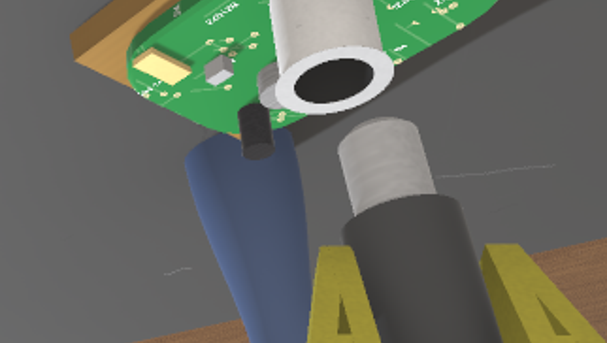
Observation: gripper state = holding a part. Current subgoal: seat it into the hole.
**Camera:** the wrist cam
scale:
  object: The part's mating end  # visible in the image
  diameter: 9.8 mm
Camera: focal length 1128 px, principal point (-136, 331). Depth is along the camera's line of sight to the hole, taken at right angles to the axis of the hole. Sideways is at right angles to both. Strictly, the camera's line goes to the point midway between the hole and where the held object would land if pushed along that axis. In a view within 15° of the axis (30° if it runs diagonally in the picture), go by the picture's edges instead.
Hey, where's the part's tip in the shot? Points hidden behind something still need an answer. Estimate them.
(375, 131)
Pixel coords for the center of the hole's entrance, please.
(333, 81)
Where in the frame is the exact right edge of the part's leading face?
(402, 124)
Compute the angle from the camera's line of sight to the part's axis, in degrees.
60°
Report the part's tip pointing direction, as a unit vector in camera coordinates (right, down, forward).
[-0.04, -0.91, 0.41]
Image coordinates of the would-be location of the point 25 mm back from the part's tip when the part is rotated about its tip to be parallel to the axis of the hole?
(407, 301)
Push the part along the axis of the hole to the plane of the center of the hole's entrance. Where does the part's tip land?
(362, 68)
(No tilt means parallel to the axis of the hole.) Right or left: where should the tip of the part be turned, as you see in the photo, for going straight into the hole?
right
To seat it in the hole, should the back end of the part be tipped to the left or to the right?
left
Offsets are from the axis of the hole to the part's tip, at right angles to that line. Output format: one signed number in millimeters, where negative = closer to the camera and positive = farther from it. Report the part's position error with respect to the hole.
-1.3
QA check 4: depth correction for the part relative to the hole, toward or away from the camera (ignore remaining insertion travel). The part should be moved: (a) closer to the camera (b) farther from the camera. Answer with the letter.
b
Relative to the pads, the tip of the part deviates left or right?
left
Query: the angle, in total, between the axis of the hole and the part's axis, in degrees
4°
